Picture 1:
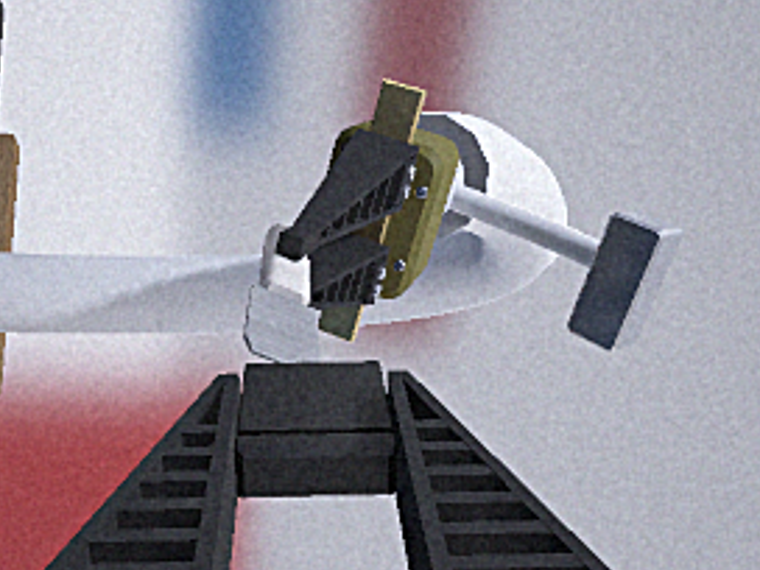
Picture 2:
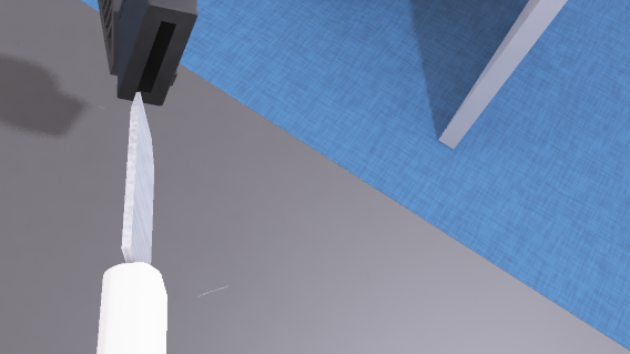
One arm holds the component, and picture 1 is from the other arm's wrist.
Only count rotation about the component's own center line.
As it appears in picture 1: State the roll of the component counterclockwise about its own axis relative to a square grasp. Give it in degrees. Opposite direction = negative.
-11
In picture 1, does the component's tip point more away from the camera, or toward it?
toward
